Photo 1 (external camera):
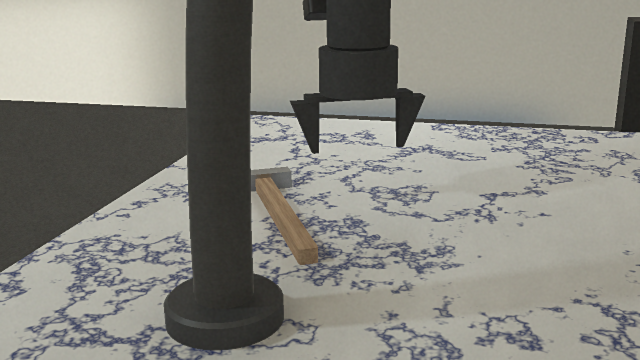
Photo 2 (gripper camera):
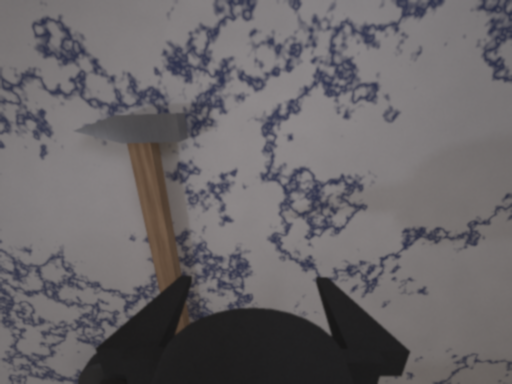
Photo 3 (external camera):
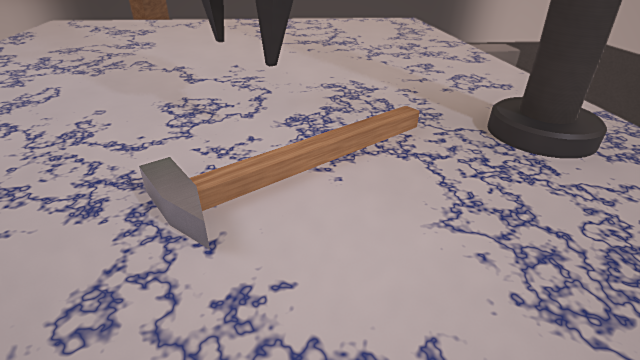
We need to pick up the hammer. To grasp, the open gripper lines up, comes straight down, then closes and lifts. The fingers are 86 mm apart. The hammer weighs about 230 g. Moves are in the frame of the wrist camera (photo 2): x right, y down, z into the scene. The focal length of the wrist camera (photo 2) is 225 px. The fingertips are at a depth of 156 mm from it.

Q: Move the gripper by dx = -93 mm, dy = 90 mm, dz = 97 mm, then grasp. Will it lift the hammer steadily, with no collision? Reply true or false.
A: false

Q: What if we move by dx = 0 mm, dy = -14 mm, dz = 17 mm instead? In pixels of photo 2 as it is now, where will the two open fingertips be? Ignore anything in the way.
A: (197, 251) and (309, 252)

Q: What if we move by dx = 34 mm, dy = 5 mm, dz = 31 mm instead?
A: (243, 270) and (346, 271)

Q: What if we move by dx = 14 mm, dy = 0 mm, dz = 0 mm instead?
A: (211, 278) and (336, 279)

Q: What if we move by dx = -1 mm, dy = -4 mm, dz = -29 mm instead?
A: (174, 289) and (327, 291)

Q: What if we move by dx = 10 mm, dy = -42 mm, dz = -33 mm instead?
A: (192, 224) and (350, 226)

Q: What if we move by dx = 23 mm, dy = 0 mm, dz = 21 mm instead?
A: (228, 267) and (337, 268)

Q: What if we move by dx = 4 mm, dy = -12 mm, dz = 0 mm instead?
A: (197, 260) and (321, 261)

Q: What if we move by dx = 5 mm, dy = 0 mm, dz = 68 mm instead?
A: (216, 251) and (303, 252)
